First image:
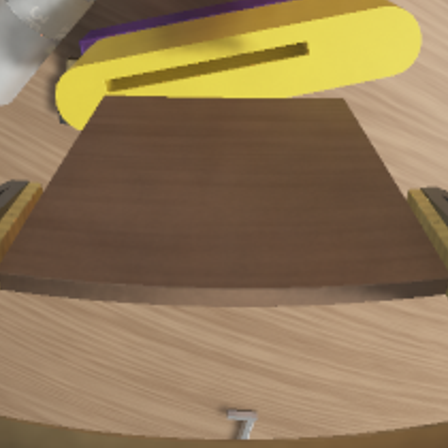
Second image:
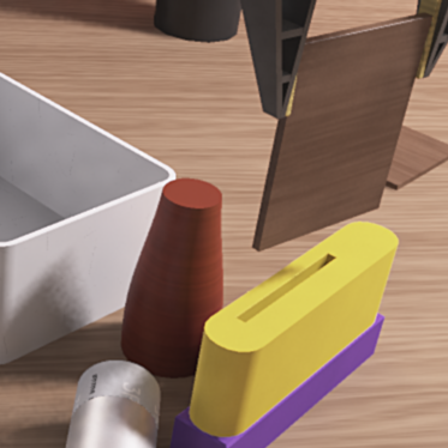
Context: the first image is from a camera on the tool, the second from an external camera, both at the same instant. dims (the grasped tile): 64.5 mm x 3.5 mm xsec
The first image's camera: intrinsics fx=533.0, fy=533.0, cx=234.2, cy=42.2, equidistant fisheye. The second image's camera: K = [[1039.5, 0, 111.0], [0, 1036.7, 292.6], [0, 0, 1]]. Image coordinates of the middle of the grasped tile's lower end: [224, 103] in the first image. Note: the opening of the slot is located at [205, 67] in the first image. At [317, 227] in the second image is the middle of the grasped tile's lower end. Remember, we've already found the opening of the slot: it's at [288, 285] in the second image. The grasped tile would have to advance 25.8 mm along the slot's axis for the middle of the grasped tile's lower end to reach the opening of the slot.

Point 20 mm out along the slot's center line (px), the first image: [202, 88]
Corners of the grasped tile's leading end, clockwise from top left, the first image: [104, 94], [343, 98], [342, 110], [105, 106]
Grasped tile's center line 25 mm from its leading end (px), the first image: [224, 142]
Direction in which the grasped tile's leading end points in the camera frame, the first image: [-0.02, -0.24, 0.97]
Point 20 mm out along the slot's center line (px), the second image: [299, 241]
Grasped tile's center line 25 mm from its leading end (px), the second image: [332, 167]
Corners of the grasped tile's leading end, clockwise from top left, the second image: [251, 247], [371, 204], [378, 208], [258, 252]
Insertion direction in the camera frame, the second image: [-0.10, 0.82, 0.57]
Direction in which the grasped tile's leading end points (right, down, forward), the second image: [-0.10, 0.82, 0.57]
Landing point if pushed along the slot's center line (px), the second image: [303, 284]
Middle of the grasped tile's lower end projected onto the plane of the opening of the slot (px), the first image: [224, 75]

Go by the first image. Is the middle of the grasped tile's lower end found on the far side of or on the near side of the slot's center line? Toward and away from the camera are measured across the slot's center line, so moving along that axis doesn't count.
Far side

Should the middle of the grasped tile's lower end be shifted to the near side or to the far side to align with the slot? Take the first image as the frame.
Near side

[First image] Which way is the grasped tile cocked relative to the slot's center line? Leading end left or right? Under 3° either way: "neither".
neither

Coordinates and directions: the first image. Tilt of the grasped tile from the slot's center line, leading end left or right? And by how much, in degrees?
0°

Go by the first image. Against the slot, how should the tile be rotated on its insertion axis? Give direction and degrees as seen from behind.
Anticlockwise 12°

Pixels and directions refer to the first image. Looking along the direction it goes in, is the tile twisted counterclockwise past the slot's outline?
No.

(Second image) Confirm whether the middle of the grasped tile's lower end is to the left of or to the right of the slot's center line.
Right

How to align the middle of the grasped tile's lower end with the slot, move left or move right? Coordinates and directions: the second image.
Left
